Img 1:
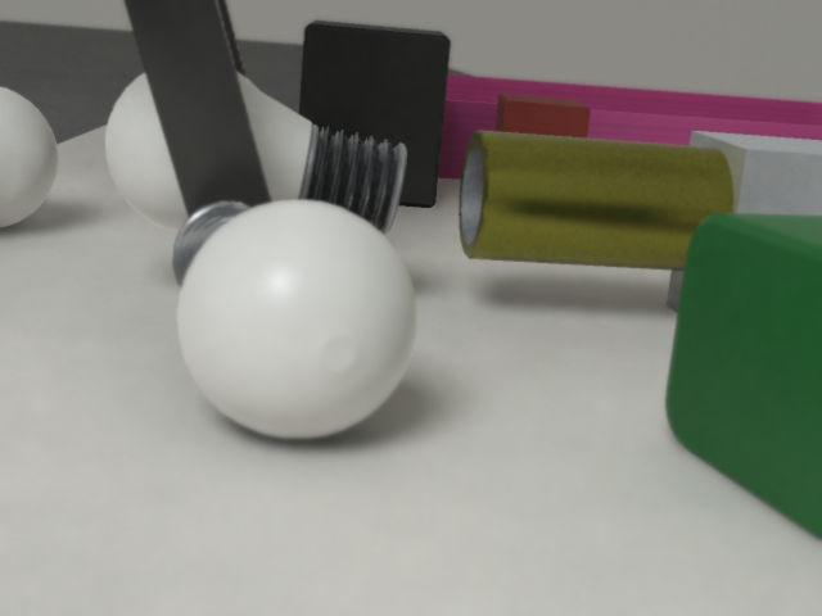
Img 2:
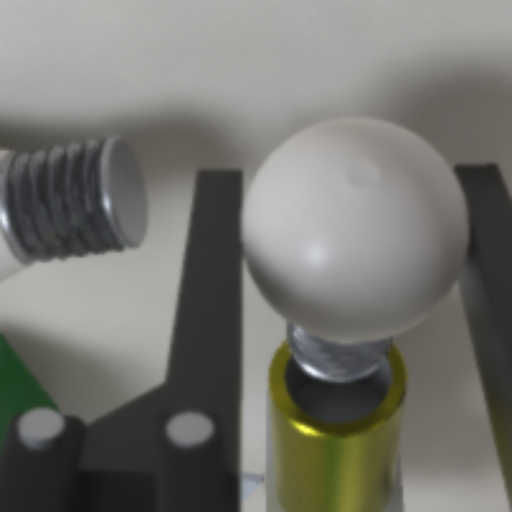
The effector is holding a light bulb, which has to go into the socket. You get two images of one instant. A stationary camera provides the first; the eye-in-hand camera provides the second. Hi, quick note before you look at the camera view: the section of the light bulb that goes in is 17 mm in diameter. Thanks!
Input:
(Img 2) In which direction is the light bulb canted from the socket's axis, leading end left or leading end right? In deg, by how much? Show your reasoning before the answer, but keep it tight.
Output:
Leading end at [339, 334]
50 mm back along its center line: [362, 176]
If it were straight, that would be at [345, 131]
The difference has a component of 18.2 px right
At about 8.11 px/mm, that's 18.2 / 8.11 = 2.2 mm
Its back end leans asin(2.2 / 50) = 3° that way, so its leading end points left
Final answer: Left, 3°

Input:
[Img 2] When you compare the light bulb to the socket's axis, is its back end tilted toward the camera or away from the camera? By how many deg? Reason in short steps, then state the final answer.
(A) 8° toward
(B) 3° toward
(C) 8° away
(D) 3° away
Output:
Leading end at [339, 334]
50 mm back along its center line: [362, 176]
If it were straight, that would be at [345, 131]
The difference has a component of 42.0 px toward the camera
At about 6.26 px/mm, that's 42.0 / 6.26 = 6.7 mm
Its back end leans asin(6.7 / 50) = 8° that way, so its leading end points away from the camera
Final answer: A
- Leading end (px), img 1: [396, 189]
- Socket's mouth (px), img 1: [471, 194]
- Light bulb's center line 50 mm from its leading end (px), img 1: [111, 129]
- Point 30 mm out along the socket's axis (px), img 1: [303, 183]
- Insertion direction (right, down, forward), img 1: [0.99, 0.05, 0.16]
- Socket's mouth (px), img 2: [337, 375]
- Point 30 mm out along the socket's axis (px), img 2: [340, 278]
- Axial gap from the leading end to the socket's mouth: 13.6 mm
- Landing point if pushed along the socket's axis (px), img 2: [338, 375]
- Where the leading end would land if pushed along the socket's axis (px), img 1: [471, 194]
